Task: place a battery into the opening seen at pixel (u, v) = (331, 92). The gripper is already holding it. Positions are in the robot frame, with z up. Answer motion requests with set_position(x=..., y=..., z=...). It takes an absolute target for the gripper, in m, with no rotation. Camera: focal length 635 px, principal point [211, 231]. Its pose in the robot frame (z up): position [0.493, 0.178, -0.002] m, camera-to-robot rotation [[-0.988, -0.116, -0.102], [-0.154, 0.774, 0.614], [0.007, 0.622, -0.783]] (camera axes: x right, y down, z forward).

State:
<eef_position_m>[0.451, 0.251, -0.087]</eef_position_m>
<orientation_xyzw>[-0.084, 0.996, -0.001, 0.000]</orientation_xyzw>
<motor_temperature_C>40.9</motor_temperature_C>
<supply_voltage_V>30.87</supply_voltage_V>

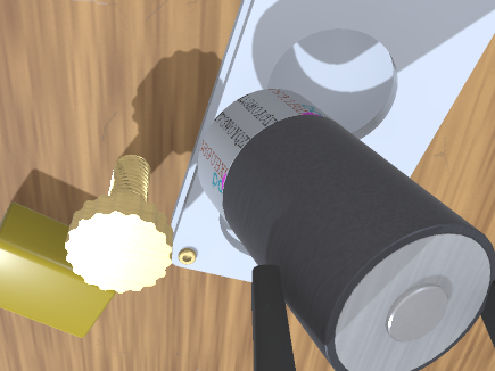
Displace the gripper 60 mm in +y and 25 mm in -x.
set_position(x=0.426, y=0.311, z=-0.087)
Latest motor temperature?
40.9 C
